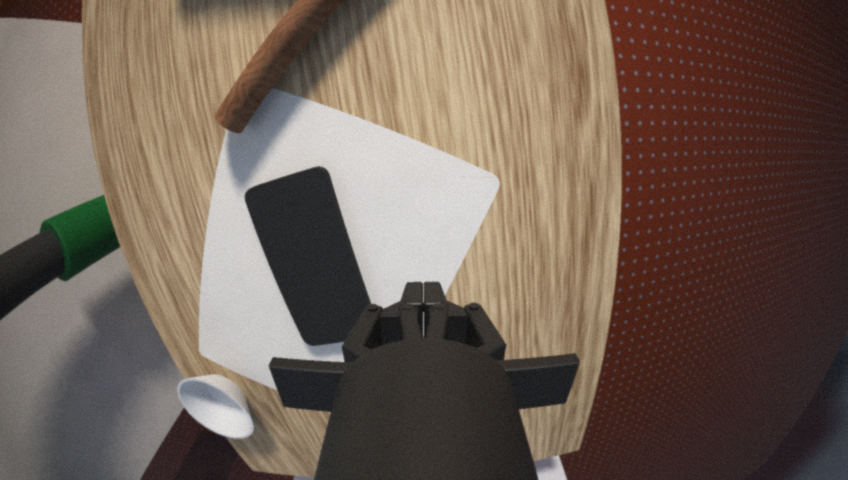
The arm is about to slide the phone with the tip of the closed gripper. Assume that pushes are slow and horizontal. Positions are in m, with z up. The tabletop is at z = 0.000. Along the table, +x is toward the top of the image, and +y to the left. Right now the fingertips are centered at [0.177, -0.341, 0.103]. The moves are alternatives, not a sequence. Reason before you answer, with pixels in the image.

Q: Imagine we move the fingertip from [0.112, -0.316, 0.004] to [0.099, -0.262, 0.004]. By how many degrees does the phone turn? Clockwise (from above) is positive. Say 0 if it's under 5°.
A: Center of mass: [312, 265]
Path: [394, 305] to [336, 316]
Looking along the push, its line passes 0.053 m left of the center of mass.
Pushing on the left turns it clockwise.
Answer: 24

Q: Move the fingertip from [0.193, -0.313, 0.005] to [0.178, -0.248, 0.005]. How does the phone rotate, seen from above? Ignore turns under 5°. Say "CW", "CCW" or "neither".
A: Center of mass: [312, 265]
Path: [387, 216] to [309, 234]
Looking along the push, its line passes 0.027 m right of the center of mass.
Pushing on the right turns it counterclockwise.
Answer: CCW
